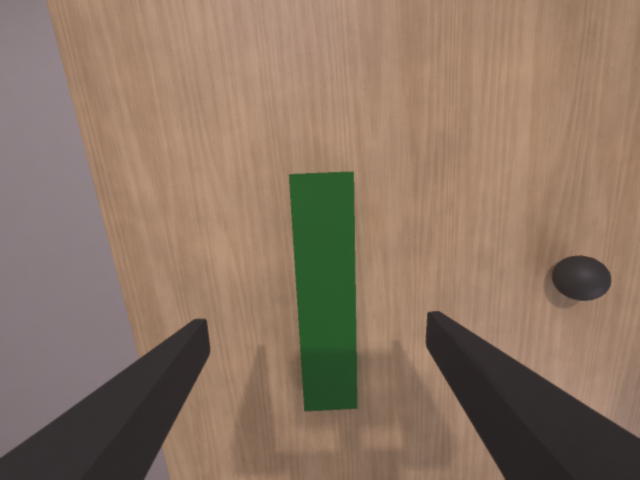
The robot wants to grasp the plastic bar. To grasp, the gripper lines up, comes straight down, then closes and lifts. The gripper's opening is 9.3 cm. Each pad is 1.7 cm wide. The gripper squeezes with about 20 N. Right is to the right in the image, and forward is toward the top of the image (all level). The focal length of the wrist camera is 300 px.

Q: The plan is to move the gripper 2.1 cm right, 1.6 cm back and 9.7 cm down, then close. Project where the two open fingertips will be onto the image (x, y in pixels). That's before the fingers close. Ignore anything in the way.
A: (282, 283) and (405, 279)

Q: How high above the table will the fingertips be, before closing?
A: 0.6 cm

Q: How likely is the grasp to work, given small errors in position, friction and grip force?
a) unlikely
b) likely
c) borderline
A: b
